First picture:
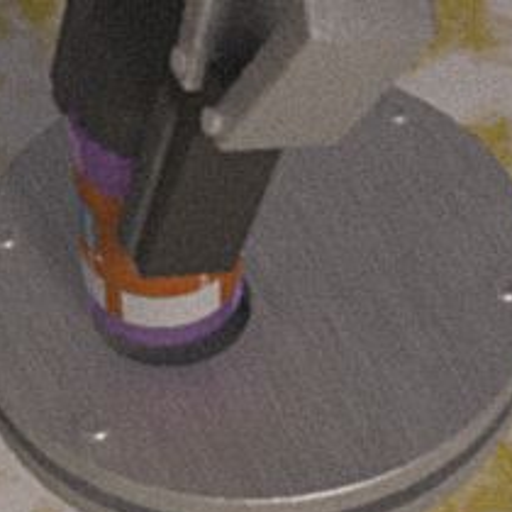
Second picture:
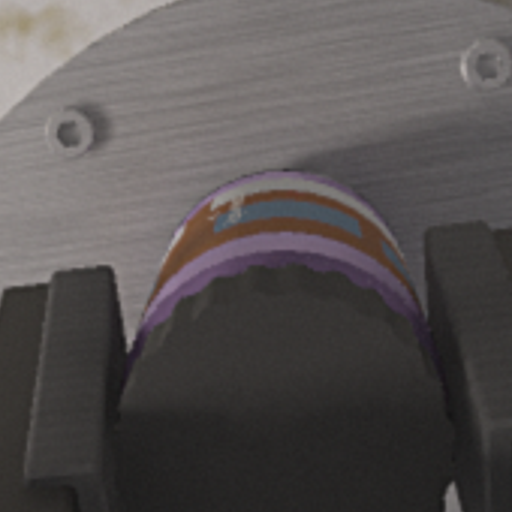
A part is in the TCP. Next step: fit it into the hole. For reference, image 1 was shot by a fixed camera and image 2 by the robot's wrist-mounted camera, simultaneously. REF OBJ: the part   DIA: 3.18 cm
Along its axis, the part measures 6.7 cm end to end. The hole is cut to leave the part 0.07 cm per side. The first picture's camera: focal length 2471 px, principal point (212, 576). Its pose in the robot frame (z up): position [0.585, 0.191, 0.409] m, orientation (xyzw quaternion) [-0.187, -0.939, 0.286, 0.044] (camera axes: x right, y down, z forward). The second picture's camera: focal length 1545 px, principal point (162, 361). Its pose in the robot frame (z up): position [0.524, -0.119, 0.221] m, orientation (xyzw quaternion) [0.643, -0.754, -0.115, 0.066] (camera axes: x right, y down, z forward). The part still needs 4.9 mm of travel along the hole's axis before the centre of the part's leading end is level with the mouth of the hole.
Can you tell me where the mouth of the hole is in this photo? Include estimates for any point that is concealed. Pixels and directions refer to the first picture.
(171, 303)

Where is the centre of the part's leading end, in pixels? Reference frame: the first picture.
(163, 290)

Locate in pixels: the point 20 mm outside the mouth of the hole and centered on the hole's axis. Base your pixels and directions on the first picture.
(167, 238)

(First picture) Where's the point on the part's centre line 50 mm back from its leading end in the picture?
(155, 120)

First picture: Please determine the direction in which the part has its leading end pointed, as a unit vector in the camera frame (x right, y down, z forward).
[0.01, 0.53, 0.85]

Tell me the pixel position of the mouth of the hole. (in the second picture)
(282, 293)

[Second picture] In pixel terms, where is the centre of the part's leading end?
(282, 291)

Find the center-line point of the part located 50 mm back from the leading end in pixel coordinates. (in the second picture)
(282, 401)

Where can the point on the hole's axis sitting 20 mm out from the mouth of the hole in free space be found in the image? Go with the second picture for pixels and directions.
(287, 329)

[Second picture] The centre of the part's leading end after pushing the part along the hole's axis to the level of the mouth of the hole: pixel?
(281, 283)

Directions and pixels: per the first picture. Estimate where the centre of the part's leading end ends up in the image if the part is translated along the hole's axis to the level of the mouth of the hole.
(164, 305)

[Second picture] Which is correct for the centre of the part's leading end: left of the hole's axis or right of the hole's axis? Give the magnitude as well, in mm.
Left, 0.2 mm

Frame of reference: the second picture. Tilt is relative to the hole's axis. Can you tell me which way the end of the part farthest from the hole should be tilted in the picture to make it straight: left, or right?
Right

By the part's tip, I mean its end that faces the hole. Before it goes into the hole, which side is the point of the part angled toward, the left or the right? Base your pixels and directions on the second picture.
It's angled toward the right.

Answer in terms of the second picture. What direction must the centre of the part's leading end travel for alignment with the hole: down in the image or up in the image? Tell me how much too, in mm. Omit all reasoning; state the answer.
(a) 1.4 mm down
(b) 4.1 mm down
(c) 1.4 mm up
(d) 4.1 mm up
a

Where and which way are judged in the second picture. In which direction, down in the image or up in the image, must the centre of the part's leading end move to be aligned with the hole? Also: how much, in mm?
Down, 1.4 mm
